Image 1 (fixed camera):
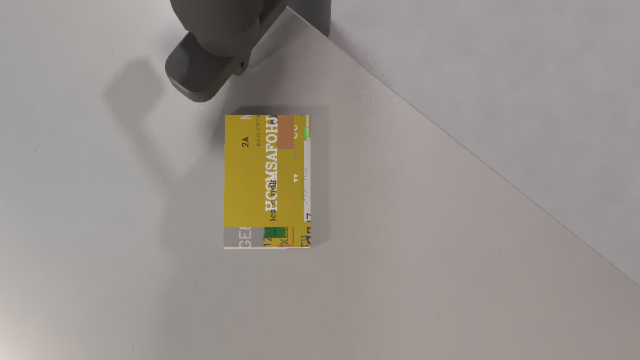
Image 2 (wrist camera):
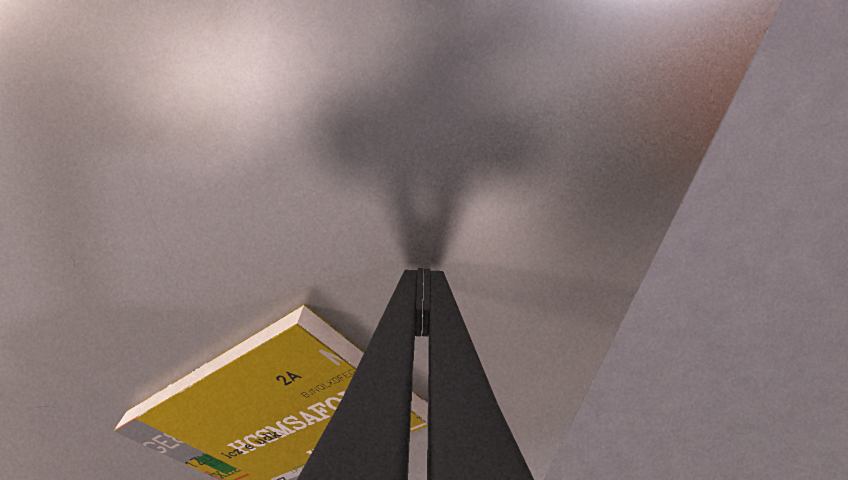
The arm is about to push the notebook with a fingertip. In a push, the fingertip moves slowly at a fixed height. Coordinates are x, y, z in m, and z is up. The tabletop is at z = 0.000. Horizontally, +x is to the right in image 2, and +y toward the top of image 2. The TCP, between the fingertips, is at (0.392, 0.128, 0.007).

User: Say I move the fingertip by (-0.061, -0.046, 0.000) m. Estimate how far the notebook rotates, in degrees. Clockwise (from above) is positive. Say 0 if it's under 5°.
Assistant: -10
